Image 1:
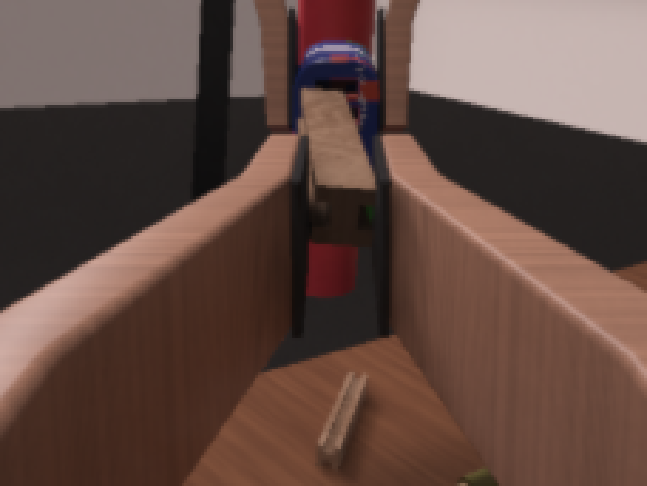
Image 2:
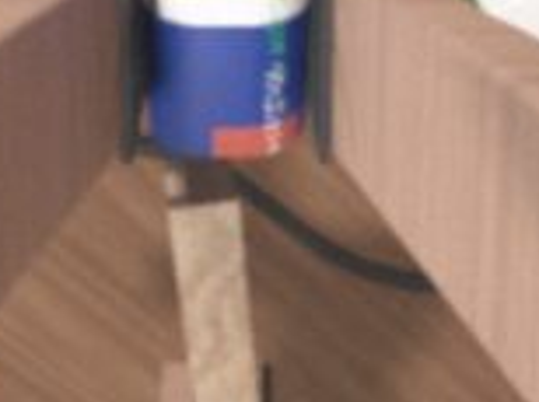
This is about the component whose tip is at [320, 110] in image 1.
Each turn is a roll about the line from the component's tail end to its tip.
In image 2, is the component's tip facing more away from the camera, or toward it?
Toward
